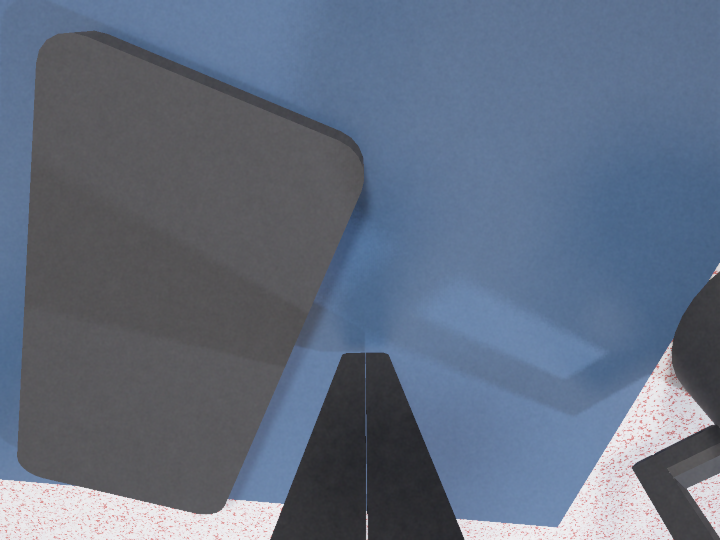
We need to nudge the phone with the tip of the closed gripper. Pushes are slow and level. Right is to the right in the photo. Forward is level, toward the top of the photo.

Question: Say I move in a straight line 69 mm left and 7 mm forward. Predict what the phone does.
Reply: It slides along with almost no turn.
